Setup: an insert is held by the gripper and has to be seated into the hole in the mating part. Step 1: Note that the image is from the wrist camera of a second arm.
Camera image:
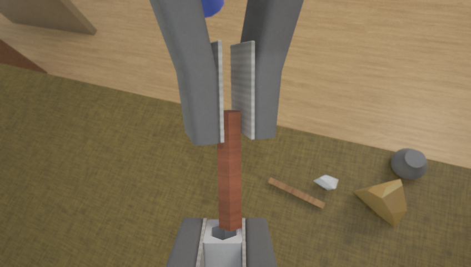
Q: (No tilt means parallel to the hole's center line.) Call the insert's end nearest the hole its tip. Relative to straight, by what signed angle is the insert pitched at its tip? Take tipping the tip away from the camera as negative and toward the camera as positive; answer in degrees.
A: +3°

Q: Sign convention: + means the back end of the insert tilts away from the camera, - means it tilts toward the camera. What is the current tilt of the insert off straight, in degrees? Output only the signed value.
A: +3

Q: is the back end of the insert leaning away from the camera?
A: yes

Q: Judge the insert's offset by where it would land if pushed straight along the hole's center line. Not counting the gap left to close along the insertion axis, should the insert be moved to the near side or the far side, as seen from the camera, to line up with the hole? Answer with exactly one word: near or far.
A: near

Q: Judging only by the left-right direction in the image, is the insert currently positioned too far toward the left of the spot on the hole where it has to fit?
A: No

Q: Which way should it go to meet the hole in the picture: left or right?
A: Left

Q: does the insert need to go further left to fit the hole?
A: yes
